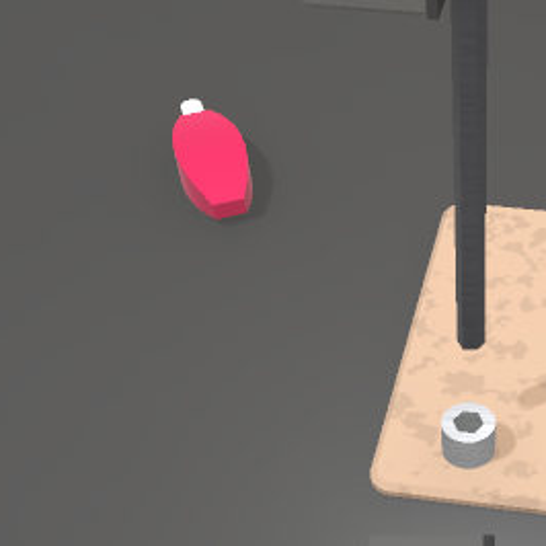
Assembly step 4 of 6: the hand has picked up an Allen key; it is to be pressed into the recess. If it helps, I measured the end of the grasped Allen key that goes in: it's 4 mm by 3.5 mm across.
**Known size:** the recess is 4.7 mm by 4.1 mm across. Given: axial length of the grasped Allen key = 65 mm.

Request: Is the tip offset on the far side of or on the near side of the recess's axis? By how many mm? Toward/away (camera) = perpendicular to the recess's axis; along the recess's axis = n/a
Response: Far side, 5.7 mm
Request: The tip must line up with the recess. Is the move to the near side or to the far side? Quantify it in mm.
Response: Near side, 5.7 mm
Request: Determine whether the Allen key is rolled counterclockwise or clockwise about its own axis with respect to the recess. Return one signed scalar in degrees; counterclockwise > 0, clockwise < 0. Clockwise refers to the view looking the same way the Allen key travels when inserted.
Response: 3
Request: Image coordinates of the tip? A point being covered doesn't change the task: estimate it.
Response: [470, 342]
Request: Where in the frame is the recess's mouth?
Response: [468, 422]
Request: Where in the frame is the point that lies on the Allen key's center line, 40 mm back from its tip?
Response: [469, 86]
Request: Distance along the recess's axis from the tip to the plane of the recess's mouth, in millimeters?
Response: 10.4 mm
